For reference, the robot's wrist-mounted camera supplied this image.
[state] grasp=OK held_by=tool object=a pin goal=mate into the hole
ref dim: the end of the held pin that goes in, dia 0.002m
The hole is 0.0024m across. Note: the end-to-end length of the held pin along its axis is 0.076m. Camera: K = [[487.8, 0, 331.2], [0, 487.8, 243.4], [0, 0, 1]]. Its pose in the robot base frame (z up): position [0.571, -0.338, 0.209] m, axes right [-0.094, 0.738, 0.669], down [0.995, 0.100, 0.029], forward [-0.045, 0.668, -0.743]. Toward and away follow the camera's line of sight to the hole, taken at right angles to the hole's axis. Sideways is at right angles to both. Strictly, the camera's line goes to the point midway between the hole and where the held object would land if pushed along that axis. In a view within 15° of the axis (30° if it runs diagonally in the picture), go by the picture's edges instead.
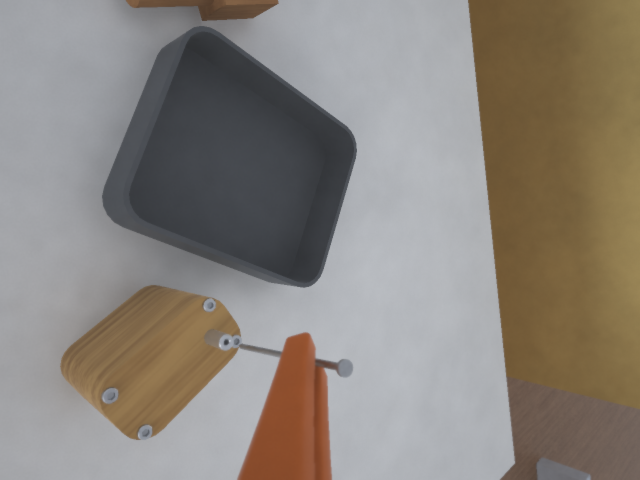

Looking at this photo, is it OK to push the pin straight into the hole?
Not yet. Tilt the pin's tail end 3 deg down in the image and 13 deg farther from the camera, pivoting on its leading end. Move the pin 1.6 mm farther from the camera. Then slide it straight in.

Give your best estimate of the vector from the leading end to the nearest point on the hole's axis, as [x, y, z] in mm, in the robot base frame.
[0.8, 1.4, 0.0]

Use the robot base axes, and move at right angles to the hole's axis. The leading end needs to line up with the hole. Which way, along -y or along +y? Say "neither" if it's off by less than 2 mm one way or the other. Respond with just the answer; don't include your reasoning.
neither

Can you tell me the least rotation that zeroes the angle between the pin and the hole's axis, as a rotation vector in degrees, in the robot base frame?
[-11, 6, 0]

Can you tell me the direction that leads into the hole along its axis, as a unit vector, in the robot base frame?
[0.00, 0.00, -1.00]

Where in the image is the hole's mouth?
[227, 342]

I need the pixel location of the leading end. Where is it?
[238, 345]

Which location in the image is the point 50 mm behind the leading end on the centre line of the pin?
[298, 358]

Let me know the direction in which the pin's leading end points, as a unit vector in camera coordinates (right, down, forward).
[-0.52, 0.10, 0.85]

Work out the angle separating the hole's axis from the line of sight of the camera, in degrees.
32 deg

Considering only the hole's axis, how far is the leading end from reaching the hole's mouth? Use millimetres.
11.3 mm

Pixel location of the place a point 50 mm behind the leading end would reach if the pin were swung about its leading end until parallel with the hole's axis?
[324, 375]

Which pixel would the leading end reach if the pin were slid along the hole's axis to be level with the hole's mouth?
[224, 340]
